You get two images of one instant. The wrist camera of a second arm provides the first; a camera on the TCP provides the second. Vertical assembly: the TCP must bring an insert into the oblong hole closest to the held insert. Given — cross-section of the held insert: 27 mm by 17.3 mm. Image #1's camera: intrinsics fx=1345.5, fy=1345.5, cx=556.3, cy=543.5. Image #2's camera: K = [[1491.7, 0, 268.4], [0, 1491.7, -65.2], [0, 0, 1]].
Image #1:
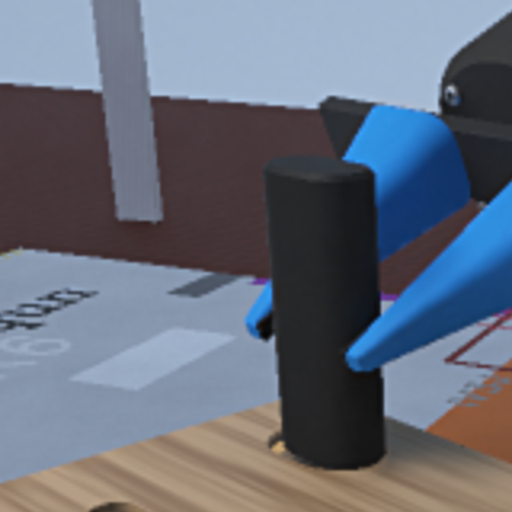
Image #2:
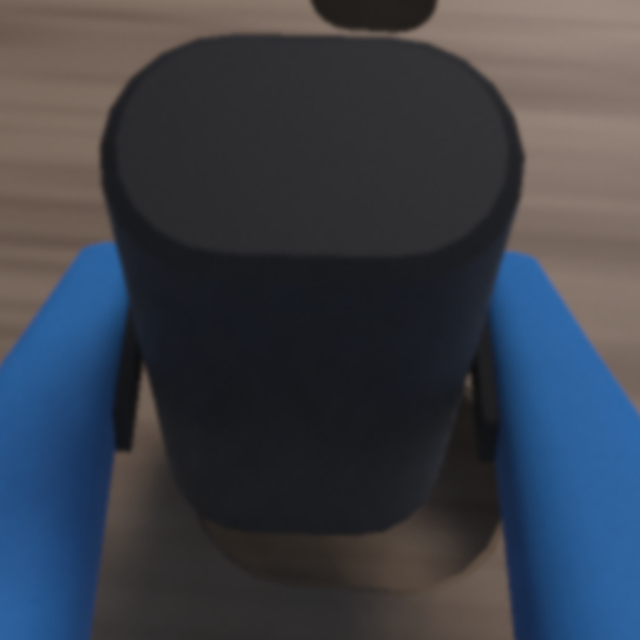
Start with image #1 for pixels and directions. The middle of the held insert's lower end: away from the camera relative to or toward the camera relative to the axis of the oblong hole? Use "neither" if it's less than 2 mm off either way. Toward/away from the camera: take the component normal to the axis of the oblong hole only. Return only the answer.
toward

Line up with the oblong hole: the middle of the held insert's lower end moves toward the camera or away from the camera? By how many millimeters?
away, 4.8 mm

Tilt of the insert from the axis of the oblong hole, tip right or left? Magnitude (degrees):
0 degrees

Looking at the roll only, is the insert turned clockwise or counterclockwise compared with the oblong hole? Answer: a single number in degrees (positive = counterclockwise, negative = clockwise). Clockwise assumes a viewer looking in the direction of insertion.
3

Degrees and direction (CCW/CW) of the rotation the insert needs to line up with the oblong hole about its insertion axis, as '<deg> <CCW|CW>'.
3 CW

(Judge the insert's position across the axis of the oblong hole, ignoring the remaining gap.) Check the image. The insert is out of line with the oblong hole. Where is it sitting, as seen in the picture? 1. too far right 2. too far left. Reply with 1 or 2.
1
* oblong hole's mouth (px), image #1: (327, 445)
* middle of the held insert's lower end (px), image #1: (334, 452)
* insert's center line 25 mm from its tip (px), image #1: (328, 350)
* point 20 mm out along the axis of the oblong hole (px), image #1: (323, 365)
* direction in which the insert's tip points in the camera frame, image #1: [-0.02, 0.90, 0.44]
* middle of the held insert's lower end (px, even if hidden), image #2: (303, 446)
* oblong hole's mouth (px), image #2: (350, 469)
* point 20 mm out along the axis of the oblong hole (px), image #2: (357, 406)
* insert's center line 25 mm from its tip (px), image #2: (306, 361)
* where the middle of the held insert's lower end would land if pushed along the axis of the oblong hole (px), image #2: (303, 446)
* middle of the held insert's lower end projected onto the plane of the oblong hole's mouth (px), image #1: (334, 453)

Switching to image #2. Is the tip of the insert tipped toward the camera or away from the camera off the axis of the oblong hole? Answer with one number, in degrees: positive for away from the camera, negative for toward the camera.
0
